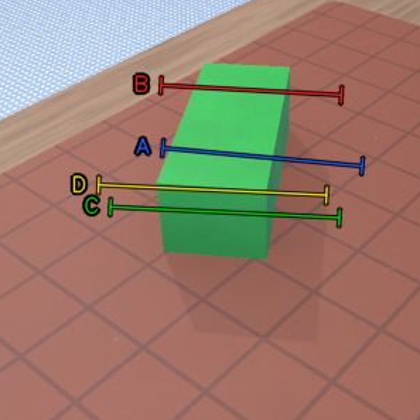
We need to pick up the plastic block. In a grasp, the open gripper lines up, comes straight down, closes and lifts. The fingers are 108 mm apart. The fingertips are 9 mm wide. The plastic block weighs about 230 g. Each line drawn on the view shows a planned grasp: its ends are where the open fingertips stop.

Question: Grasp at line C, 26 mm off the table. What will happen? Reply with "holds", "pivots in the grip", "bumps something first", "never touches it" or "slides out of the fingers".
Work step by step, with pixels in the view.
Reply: Open fingertips: (110, 207) and (339, 217)
Way in: clear.
The fingers overlap it by 16 mm from their tips.
Width at the pads: 50 mm
Once gripped, the pads press on it head-on.
Weight: about 230 g
Center of mass: (232, 151), 59 mm horizontally from the middle of where it's gripped
The pads can hold that.
Answer: holds
